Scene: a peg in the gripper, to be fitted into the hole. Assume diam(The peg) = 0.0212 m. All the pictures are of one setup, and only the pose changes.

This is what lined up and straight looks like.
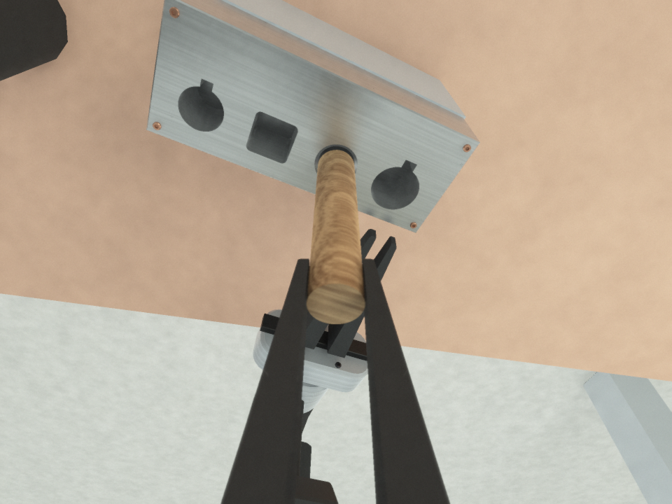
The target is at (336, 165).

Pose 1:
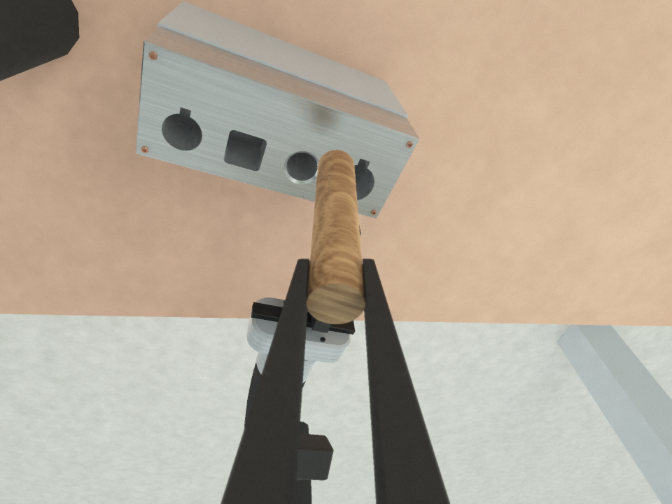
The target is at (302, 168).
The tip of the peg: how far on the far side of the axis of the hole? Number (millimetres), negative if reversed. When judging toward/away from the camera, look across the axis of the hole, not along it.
-19

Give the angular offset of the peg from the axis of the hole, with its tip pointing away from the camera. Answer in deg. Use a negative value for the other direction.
2

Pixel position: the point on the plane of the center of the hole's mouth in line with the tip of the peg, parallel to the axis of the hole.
(329, 137)

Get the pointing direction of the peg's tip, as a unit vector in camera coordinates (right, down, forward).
[0.00, -0.63, 0.77]

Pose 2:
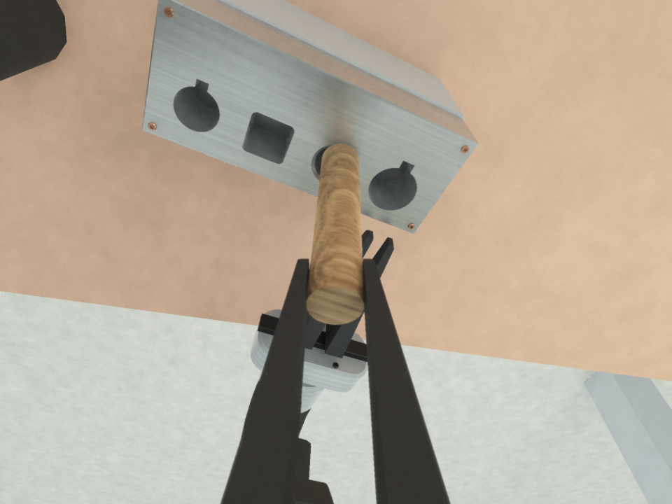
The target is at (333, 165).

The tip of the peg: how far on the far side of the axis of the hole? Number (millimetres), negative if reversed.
-4

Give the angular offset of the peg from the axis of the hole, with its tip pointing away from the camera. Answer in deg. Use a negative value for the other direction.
-2

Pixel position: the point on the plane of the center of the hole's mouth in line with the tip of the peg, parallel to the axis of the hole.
(340, 160)

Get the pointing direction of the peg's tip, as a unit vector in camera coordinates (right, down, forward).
[0.03, -0.67, 0.74]

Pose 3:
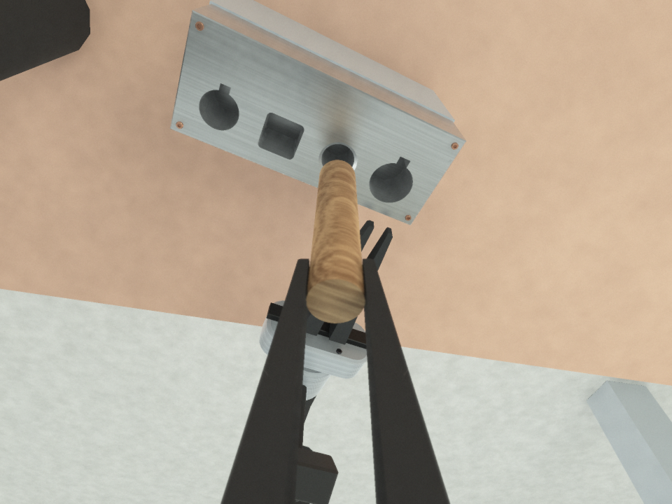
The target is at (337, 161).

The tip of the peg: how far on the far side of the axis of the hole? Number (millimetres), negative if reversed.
-3

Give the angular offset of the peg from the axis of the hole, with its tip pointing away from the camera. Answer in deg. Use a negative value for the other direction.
2

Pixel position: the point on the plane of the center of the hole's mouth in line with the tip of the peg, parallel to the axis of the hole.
(337, 157)

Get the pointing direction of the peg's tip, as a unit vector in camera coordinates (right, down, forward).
[0.01, -0.58, 0.82]

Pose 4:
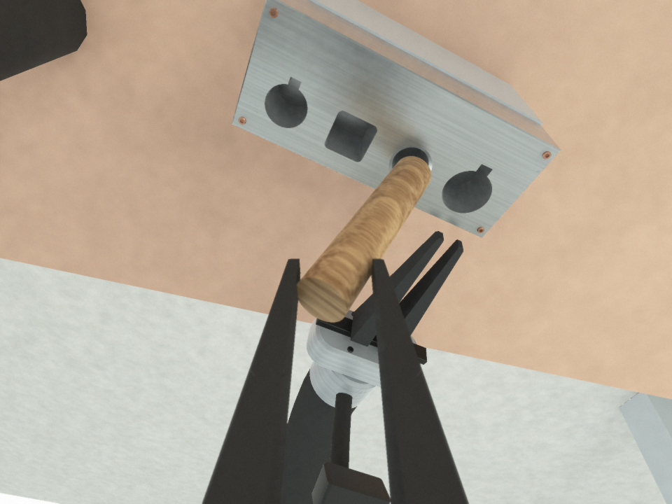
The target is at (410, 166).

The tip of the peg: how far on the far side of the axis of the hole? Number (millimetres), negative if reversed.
-2

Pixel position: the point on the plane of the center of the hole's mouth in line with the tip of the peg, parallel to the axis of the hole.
(411, 162)

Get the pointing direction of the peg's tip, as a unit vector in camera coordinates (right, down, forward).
[0.45, -0.57, 0.69]

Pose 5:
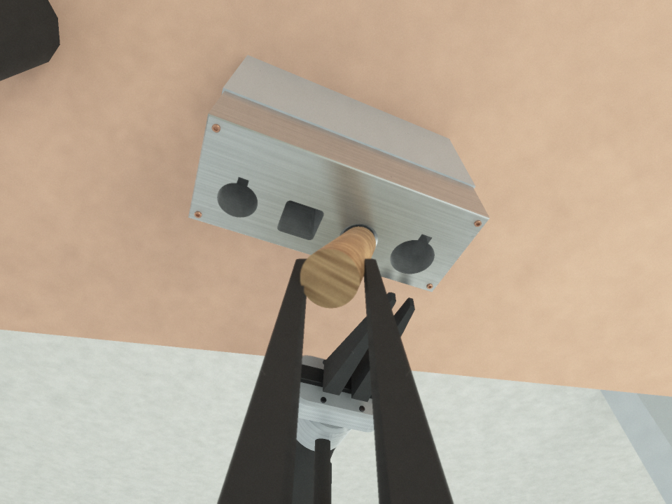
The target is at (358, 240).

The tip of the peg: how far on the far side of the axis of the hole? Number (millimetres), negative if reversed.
-3

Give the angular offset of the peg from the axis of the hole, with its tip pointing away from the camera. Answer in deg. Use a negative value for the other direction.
32

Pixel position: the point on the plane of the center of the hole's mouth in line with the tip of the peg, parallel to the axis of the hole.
(358, 236)

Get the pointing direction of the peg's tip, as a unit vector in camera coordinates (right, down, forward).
[0.15, -0.14, 0.98]

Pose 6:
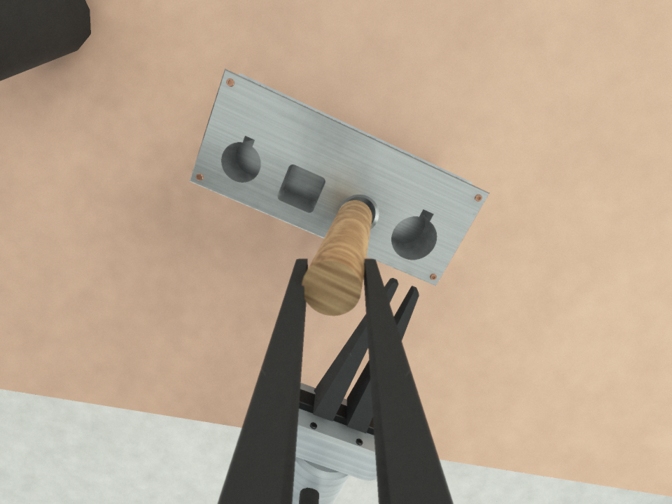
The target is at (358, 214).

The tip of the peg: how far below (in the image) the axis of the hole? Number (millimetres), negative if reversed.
0

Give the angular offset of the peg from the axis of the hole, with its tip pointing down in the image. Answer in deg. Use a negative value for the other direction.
0

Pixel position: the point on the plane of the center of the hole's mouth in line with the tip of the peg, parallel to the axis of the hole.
(354, 214)

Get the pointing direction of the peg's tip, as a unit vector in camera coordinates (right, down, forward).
[0.12, -0.33, 0.94]

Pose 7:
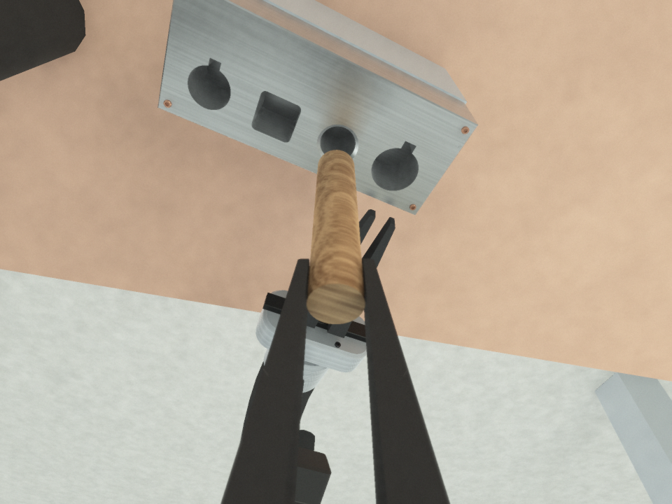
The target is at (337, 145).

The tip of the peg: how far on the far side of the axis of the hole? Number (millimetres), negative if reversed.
6

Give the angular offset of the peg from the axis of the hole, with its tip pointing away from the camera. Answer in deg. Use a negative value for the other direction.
0

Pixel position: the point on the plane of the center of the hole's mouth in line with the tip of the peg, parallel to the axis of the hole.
(337, 153)

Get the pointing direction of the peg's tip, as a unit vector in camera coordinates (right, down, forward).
[0.00, -0.63, 0.77]
